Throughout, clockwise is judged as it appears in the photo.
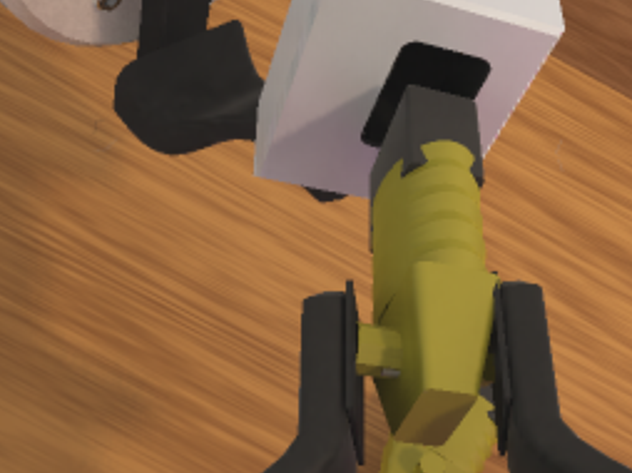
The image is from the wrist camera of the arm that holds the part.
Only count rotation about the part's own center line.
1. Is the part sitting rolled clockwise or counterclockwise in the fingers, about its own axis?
Clockwise

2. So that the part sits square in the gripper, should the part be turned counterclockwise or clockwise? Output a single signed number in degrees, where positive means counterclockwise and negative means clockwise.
20.8
